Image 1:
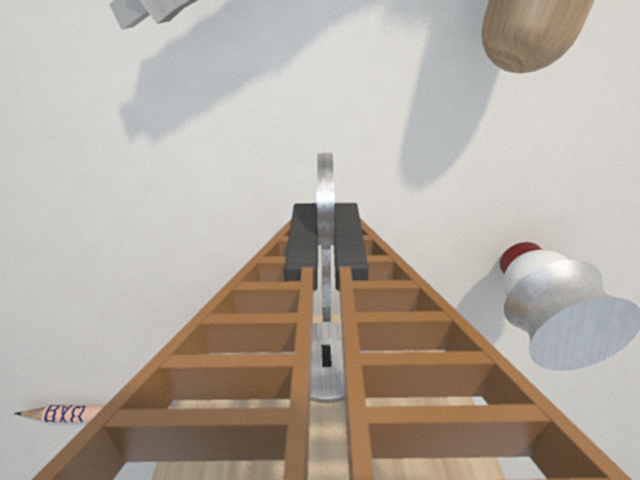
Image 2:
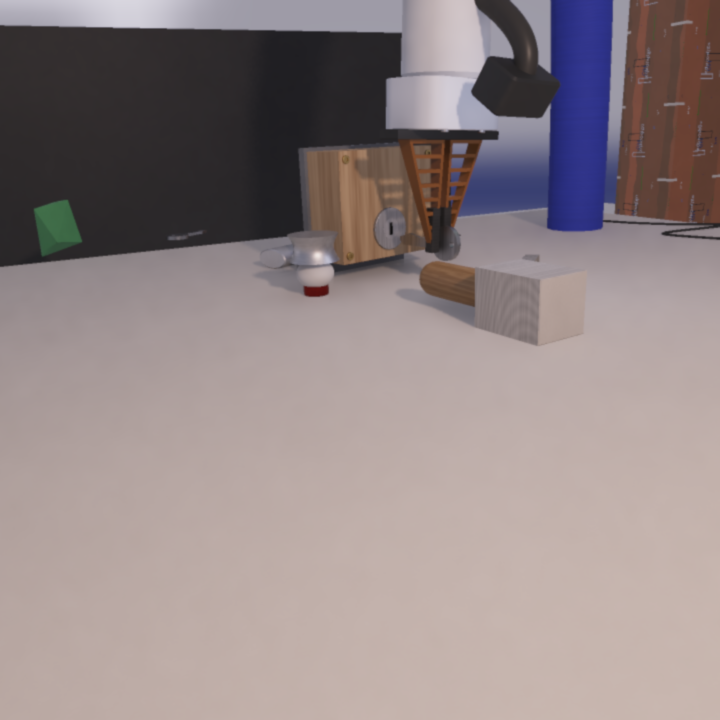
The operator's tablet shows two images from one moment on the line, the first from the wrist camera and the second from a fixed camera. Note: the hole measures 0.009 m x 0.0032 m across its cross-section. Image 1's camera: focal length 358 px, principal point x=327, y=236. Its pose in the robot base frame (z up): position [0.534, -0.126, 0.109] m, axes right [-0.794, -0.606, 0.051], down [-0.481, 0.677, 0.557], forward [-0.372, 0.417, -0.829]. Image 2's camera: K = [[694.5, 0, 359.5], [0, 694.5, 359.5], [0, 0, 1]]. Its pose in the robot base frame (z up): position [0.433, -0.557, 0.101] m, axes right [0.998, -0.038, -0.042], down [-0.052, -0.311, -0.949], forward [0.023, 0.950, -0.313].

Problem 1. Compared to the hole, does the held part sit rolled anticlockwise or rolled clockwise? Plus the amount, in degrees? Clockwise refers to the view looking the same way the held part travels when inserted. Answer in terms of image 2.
clockwise, 2°
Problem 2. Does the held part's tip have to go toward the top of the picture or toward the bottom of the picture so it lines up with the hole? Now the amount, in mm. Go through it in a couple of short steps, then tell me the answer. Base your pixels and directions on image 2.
Tip at x=401, y=237, hole at x=391, y=228
Gap along the axis ≈ 11.1 mm
Pushed straight in, it lands at x=390, y=236
Its miss has a component of 7.9 px toward the bottom of the picture
Scale that way ≈ 1.4 px/mm
Offset = 7.9 / 1.4 = 5.6 mm
Answer: up, 5.6 mm
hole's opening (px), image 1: x=326, y=355
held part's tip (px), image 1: x=326, y=318
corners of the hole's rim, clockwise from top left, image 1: x=321, y=344, x=330, y=344, x=332, y=367, x=322, y=367
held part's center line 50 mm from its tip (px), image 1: x=325, y=176
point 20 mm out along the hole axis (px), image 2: x=410, y=230
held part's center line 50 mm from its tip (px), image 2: x=453, y=244
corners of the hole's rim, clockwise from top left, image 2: x=389, y=222, x=392, y=222, x=392, y=234, x=389, y=235
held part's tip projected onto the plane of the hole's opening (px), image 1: x=326, y=341
